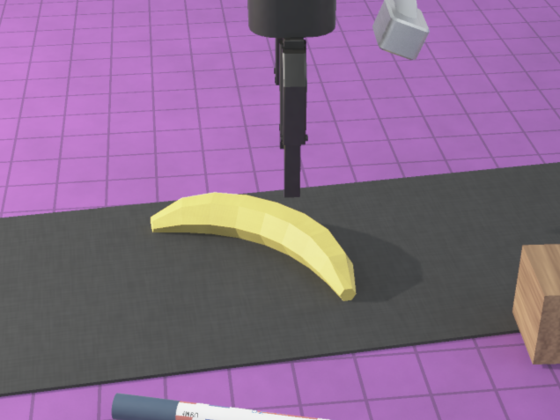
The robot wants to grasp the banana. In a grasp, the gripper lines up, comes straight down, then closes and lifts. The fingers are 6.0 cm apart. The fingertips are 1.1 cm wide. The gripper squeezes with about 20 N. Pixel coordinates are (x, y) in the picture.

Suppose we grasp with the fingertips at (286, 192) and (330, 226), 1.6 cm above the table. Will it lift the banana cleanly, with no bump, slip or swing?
No
